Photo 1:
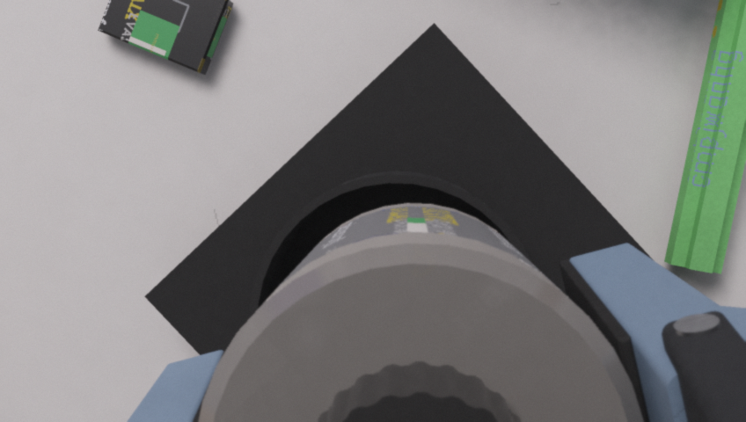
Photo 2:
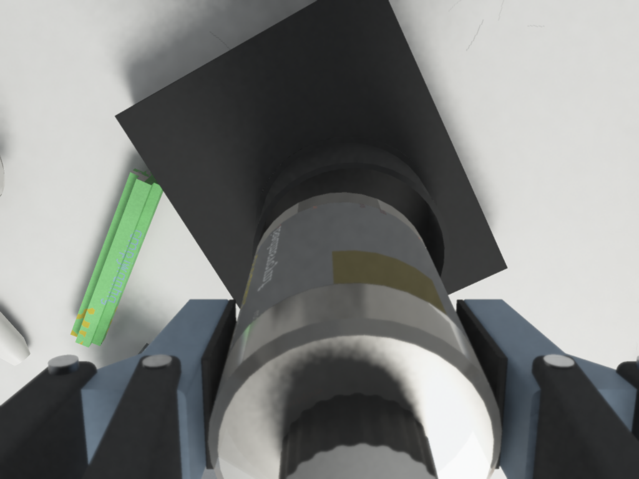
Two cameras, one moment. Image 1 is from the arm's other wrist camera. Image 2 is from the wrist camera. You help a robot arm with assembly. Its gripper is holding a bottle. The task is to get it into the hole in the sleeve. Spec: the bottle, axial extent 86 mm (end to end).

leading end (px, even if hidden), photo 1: (414, 333)
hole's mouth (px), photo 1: (395, 322)
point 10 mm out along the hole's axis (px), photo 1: (395, 332)
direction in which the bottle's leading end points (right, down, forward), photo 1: [0.04, -0.07, 1.00]
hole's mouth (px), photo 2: (351, 259)
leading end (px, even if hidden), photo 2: (340, 274)
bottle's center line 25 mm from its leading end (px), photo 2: (344, 316)
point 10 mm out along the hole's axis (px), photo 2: (352, 272)
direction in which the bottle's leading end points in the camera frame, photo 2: [0.00, -0.36, 0.93]
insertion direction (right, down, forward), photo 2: [0.00, -0.36, 0.93]
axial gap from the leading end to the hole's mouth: 12.9 mm
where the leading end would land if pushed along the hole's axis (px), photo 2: (339, 257)
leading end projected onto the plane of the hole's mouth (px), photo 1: (413, 320)
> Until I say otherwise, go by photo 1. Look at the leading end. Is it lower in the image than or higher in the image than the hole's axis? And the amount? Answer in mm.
higher, 0.4 mm
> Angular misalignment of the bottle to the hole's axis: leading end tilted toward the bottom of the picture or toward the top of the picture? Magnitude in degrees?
0°
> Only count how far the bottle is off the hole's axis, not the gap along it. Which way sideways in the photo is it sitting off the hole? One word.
right
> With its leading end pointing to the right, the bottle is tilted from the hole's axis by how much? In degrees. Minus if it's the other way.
0
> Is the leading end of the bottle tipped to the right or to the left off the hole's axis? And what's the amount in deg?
0°
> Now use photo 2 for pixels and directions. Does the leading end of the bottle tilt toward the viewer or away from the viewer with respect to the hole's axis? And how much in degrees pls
0°
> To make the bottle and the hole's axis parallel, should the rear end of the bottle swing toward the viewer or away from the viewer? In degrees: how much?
0°
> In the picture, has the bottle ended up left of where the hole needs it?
Yes
